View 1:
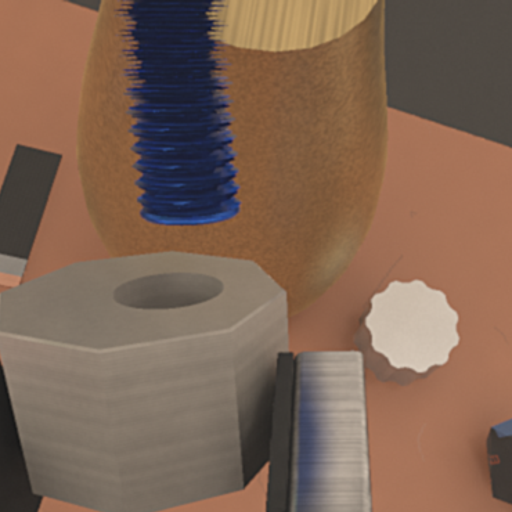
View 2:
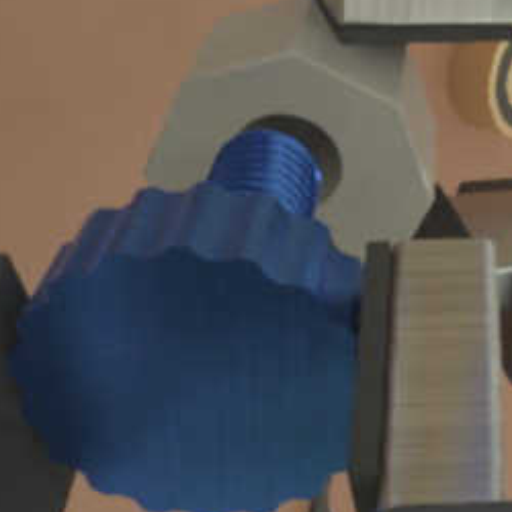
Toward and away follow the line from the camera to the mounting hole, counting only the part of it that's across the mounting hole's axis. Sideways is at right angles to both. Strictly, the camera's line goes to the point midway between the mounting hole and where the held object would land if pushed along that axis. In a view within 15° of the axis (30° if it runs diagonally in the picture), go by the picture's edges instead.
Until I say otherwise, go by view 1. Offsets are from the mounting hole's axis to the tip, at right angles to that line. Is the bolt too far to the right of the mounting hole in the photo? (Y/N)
Y

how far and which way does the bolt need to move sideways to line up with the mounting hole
3.5 mm left
